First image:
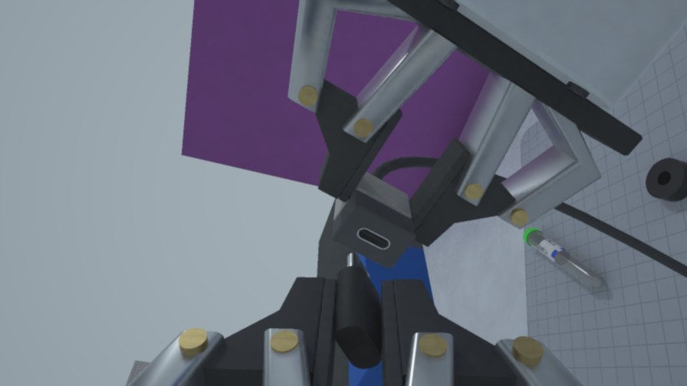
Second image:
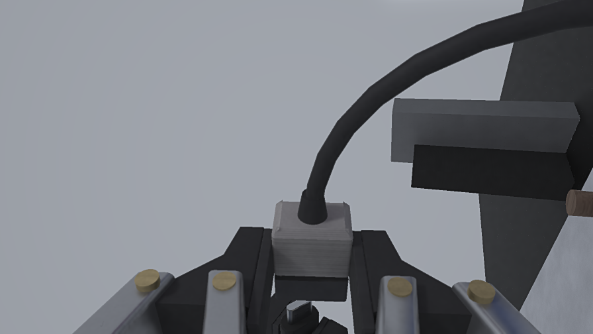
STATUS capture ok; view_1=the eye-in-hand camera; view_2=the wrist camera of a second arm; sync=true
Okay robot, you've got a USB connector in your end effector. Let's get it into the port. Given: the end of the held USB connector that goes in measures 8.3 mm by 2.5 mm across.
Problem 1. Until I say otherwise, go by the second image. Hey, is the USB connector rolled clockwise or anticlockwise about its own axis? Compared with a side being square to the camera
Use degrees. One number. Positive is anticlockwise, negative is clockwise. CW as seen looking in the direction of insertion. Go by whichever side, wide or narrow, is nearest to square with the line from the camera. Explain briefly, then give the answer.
Across its tip, its midline runs from [287, 309] to [311, 296]
Square to the camera, that would run from [285, 302] to [313, 302]
So it's rolled about 30° clockwise
=> -30

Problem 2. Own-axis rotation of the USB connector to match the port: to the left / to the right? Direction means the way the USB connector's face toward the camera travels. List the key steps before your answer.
Across its tip, its midline runs from [287, 309] to [311, 296]
Matched to the port, that would run from [285, 302] to [313, 303]
So it's rolled about 34° to the right
=> left

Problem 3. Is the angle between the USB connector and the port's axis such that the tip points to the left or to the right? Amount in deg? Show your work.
Tip at [299, 302]
10 mm back along its center line: [299, 323]
If it were straight, that would be at [299, 323]
The difference has a component of 0.3 px to the right
At about 3.28 px/mm, that's 0.3 / 3.28 = 0.1 mm
Its tail end leans asin(0.1 / 10) = 1° that way, so its tip points to the left
=> 1° left

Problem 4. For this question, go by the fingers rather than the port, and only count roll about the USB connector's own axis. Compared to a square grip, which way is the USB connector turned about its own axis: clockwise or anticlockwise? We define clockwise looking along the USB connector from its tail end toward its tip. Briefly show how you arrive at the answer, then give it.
Across its tip, its midline runs from [287, 309] to [311, 296]
Square in the fingers, that would run from [291, 313] to [306, 292]
So it's rolled about 26° anticlockwise
=> anticlockwise

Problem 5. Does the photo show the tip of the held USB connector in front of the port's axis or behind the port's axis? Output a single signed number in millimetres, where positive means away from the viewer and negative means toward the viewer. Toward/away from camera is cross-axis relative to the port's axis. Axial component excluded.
1.9
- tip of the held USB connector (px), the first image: [358, 266]
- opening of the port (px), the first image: [373, 238]
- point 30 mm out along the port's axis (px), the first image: [377, 325]
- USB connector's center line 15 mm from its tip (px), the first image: [358, 312]
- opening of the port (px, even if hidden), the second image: [311, 281]
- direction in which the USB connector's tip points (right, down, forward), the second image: [-0.02, -0.82, -0.57]
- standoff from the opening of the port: 11.6 mm
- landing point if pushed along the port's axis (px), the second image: [299, 276]
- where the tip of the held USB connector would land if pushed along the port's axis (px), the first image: [358, 238]

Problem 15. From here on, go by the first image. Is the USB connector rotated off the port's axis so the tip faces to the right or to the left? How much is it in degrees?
0°

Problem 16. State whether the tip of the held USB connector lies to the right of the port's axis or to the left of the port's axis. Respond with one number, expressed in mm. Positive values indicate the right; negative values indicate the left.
-3.8

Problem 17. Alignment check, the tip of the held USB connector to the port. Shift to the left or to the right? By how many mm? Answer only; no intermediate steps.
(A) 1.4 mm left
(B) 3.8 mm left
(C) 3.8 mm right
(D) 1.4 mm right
C
